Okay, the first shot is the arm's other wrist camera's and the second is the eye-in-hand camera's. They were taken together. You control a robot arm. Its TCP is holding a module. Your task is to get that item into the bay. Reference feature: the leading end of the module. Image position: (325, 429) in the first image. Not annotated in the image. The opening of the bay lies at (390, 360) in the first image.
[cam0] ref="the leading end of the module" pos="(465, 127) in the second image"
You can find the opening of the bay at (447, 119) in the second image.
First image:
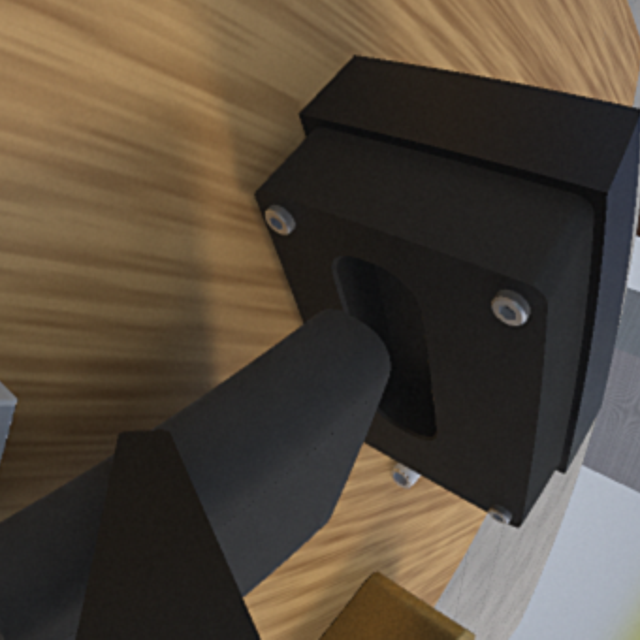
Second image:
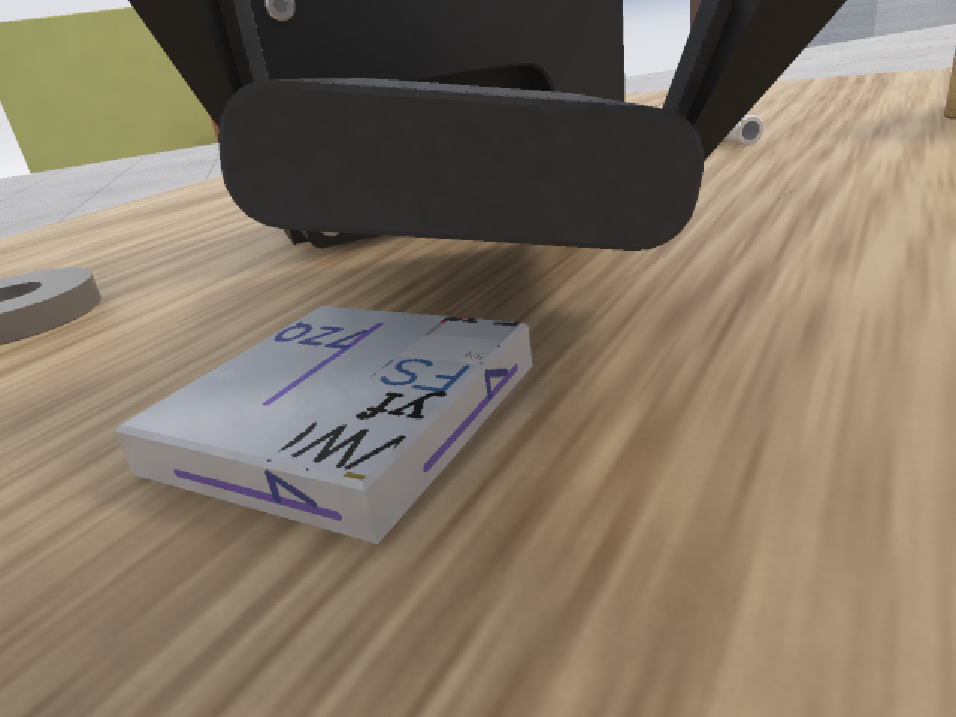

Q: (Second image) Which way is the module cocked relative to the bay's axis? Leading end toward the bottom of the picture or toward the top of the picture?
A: Up
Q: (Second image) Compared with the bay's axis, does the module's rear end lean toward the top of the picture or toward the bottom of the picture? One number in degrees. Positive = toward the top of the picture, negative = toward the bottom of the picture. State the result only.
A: -3.6
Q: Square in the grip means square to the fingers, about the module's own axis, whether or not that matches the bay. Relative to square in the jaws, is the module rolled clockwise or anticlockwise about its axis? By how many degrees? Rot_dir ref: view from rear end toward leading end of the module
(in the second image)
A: 0.0°
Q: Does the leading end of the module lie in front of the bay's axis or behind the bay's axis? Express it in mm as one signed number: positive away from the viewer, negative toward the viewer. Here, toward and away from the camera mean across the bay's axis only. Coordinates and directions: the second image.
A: -3
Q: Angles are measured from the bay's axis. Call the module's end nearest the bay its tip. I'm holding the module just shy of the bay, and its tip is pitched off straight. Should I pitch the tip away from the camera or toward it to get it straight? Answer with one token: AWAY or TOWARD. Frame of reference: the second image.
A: TOWARD
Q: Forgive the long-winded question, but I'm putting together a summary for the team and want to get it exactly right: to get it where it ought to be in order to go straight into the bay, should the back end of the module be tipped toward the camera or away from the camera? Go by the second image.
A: Away
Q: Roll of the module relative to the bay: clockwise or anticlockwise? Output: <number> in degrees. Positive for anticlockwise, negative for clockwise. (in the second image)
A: -11.6
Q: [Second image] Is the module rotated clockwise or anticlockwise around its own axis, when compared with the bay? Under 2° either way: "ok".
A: Clockwise
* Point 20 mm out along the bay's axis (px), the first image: (327, 441)
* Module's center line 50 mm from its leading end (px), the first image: (101, 603)
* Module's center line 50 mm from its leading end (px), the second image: (464, 153)
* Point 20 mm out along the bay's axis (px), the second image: (480, 123)
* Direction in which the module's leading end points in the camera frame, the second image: [-0.01, -0.40, 0.92]
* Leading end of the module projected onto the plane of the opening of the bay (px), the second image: (434, 122)
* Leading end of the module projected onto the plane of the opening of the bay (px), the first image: (387, 351)
